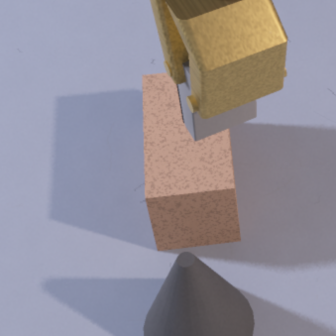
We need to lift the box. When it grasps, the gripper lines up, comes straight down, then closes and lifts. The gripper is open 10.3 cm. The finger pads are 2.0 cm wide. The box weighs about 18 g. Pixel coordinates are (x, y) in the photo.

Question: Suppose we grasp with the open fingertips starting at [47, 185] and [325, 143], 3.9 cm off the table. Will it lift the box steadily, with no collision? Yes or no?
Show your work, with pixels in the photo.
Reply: Way in: clear.
Between the pads: nothing. They close 0.6 cm short of it.
Answer: No
